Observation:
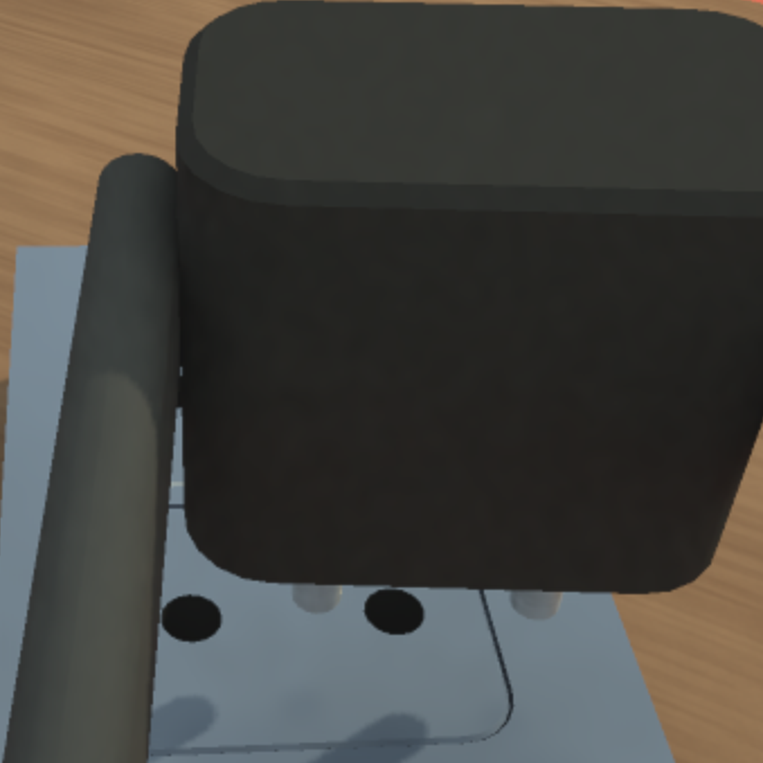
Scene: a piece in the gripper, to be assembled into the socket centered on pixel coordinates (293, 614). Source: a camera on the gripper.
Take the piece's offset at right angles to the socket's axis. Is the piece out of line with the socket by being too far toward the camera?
Yes
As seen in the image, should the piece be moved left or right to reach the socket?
Left
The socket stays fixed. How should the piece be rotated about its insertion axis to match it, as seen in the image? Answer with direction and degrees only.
counterclockwise 6 degrees
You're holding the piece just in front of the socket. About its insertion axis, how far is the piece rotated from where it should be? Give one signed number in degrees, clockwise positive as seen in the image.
+6°
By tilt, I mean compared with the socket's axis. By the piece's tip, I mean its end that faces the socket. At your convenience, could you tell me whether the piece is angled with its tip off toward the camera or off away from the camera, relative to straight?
Away
